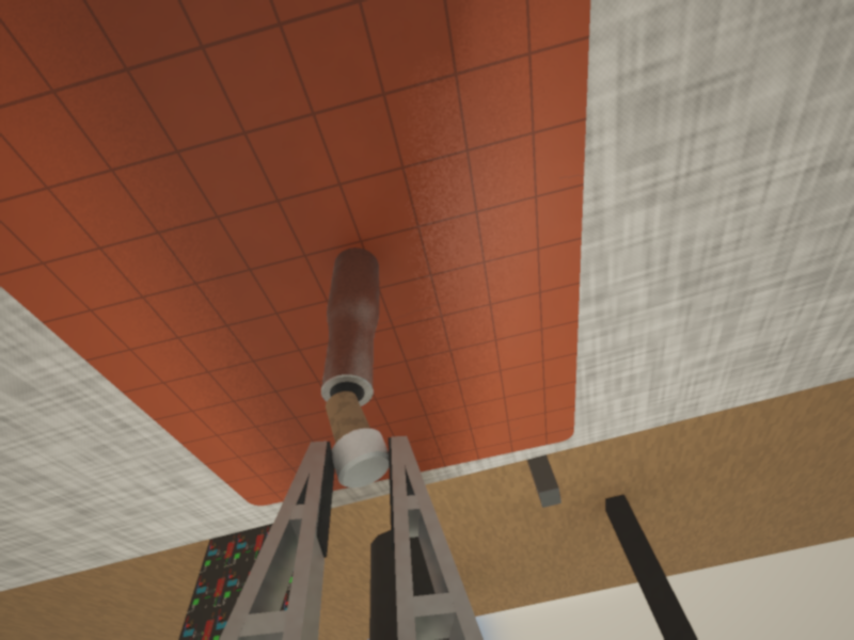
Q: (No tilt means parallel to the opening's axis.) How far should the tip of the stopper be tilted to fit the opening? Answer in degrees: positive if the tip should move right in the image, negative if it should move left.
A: +19°
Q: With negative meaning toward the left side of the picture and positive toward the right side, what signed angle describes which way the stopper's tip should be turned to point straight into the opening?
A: +19°
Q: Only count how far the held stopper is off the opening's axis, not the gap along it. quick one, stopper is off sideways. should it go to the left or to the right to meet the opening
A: to the right
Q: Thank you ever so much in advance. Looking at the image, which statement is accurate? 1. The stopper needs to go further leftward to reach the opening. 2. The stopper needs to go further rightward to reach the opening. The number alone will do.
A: 2
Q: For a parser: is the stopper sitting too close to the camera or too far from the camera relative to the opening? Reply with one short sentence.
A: It is too close to the camera.
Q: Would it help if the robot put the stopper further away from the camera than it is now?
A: Yes
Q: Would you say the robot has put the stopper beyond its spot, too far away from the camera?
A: No
